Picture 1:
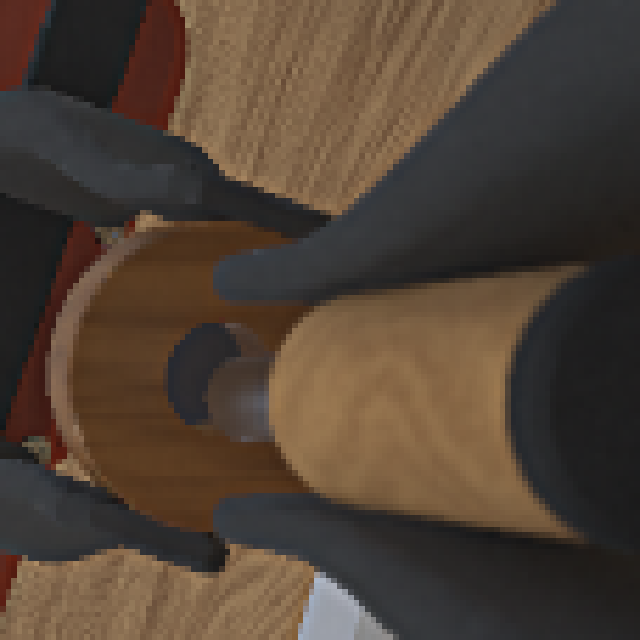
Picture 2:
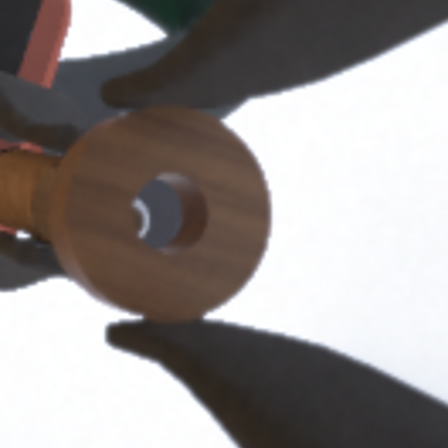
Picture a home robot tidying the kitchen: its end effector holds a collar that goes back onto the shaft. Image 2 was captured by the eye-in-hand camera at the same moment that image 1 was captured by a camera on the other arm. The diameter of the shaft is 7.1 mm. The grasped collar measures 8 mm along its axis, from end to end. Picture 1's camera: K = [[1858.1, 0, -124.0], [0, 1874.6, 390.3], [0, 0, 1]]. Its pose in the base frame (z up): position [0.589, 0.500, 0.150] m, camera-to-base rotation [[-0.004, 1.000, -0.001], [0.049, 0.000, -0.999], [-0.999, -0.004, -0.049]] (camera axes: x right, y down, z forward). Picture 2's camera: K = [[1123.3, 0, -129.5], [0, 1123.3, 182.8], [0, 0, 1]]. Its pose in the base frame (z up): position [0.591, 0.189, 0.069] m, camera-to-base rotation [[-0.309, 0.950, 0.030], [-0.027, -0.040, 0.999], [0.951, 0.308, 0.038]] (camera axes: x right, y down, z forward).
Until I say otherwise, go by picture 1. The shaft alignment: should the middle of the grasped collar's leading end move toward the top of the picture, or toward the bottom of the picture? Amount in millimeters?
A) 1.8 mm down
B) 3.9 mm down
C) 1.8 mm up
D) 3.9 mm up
A
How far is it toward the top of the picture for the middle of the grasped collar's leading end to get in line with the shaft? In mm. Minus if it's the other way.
-1.8
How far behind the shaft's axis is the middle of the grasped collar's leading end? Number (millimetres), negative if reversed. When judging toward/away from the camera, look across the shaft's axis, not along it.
0.3
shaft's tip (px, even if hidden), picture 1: (241, 398)
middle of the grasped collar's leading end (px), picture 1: (219, 377)
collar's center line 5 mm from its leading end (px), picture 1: (202, 373)
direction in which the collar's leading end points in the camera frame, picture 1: [0.13, 0.09, -0.99]
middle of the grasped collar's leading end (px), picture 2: (146, 213)
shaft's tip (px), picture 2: (127, 221)
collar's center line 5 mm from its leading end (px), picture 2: (161, 213)
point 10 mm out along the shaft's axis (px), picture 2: (154, 229)
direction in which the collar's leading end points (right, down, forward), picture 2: [-0.13, 0.02, 0.99]
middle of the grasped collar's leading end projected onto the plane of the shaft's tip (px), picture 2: (129, 209)
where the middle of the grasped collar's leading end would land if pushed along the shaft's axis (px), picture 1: (245, 377)
